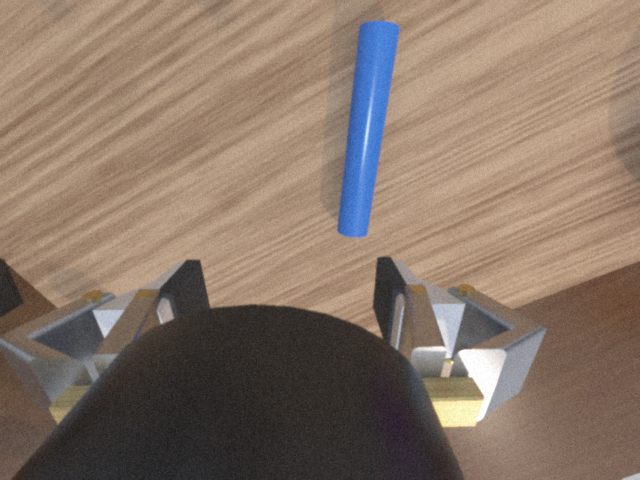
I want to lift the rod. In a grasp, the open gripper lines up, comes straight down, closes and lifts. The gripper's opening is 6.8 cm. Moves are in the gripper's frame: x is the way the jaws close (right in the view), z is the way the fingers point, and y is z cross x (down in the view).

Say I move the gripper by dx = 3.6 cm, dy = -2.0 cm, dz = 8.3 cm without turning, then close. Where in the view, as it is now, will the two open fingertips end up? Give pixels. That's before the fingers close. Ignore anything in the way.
(302, 189) and (404, 188)

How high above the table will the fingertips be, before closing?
0.5 cm

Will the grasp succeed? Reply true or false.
true

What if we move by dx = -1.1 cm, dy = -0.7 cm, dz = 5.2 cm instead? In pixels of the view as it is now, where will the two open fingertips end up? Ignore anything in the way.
(218, 225) and (336, 224)

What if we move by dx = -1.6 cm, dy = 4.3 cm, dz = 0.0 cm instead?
(187, 364) and (333, 361)
